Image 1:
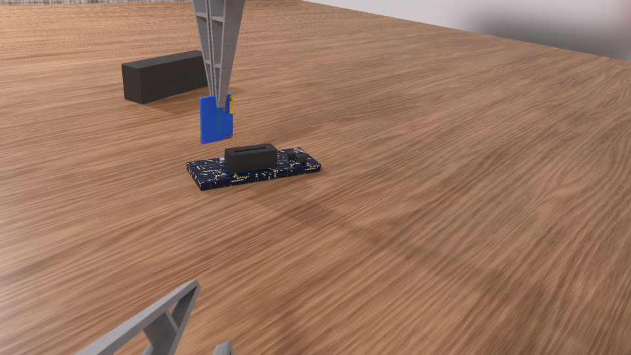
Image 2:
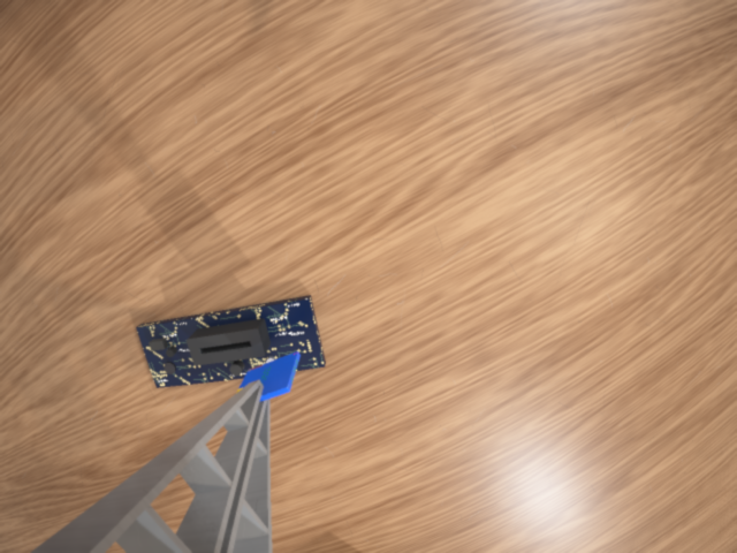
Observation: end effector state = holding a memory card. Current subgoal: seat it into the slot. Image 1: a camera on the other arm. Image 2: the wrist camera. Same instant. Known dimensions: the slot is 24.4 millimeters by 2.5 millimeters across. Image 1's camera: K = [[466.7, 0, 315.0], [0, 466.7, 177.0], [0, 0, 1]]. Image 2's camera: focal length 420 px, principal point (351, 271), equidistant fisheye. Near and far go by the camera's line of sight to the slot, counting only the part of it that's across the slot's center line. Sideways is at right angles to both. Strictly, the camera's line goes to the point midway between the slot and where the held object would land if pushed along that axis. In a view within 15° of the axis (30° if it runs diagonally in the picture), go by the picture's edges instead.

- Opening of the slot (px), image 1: (251, 149)
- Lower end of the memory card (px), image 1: (217, 140)
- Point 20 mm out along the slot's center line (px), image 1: (252, 122)
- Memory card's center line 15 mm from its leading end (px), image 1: (216, 120)
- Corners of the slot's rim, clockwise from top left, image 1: (234, 150), (266, 146), (267, 147), (235, 152)
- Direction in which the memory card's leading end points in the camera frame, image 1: [-0.09, 0.89, 0.44]
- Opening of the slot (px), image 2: (224, 348)
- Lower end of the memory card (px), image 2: (274, 362)
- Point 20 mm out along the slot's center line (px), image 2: (210, 367)
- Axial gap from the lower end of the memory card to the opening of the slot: 6 mm
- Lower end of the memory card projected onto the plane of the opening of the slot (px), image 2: (276, 356)
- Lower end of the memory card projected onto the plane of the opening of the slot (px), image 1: (217, 149)

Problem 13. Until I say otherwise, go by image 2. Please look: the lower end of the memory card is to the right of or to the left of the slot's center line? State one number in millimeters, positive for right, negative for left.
22

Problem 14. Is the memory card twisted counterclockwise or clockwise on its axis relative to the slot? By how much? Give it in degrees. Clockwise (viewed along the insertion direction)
12.3 degrees counterclockwise

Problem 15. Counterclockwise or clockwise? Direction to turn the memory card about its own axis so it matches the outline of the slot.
Clockwise
